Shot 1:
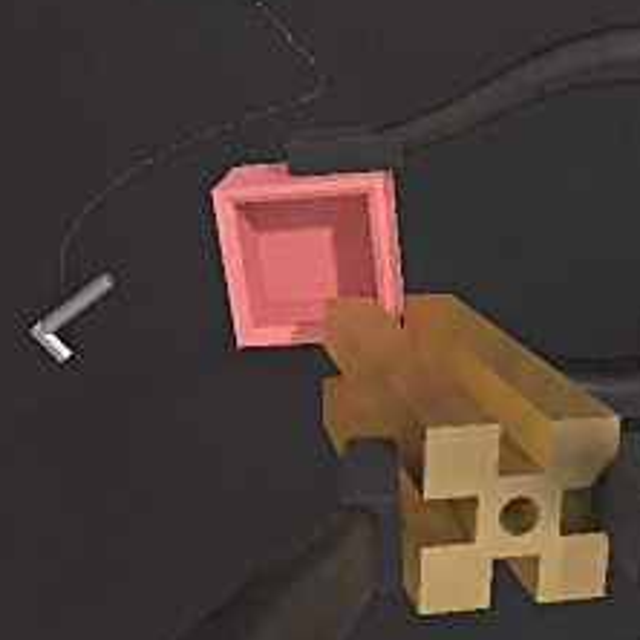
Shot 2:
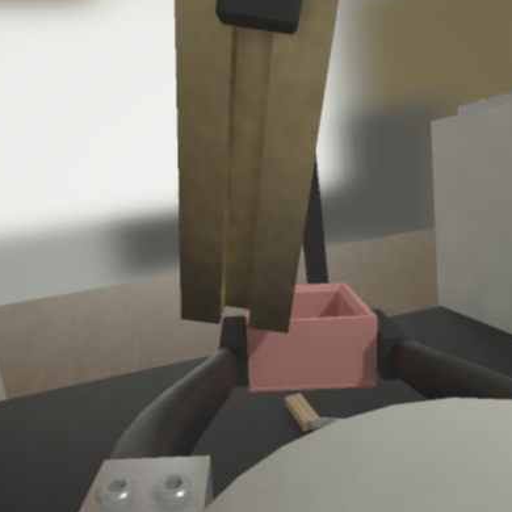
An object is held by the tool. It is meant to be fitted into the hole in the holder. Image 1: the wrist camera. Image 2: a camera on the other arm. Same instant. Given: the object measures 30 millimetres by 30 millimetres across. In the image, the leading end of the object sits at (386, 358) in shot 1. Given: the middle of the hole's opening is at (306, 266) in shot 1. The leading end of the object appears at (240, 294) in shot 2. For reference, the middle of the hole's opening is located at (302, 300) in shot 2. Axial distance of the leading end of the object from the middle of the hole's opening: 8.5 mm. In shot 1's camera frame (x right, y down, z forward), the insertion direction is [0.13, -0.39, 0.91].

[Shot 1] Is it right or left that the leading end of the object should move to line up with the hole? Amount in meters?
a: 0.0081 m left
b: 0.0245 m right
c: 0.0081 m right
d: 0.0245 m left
d
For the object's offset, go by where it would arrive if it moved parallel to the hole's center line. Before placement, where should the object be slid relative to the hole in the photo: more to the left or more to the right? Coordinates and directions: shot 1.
It should be slid more to the left.
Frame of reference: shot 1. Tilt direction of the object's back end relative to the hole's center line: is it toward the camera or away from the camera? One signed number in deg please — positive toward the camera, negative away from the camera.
13
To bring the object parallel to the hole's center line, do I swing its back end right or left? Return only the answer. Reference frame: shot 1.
left
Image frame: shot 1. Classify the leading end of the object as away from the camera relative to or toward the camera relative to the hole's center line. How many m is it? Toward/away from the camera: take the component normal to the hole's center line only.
0.0126 m away
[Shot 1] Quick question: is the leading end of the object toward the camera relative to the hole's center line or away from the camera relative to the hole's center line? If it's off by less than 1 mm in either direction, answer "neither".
away
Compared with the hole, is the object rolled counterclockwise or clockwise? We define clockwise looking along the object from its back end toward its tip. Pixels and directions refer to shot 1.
clockwise
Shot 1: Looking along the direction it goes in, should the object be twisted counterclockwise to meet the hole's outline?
Yes.
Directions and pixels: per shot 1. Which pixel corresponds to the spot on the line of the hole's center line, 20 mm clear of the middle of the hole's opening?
(291, 296)
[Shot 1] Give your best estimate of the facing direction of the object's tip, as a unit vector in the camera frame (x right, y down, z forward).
[-0.19, -0.26, 0.95]
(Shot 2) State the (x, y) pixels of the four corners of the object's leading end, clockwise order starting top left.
(202, 263), (291, 274), (288, 333), (180, 319)
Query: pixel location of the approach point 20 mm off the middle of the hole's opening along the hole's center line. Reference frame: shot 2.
(301, 244)
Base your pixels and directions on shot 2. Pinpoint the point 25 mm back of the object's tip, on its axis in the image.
(246, 221)
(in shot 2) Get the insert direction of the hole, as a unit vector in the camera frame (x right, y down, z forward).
[0.05, 0.97, 0.22]
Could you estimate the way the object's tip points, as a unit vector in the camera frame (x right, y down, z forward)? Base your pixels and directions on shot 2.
[-0.05, 0.85, 0.53]
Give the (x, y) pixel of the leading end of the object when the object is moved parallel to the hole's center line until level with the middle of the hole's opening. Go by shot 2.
(242, 321)
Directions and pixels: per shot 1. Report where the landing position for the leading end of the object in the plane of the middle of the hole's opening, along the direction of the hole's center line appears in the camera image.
(389, 343)
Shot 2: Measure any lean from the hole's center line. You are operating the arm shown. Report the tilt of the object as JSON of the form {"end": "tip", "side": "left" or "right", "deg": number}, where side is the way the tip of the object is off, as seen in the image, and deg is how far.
{"end": "tip", "side": "left", "deg": 7}
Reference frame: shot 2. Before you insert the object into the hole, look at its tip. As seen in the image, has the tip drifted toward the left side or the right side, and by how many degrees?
The left side, 7 degrees
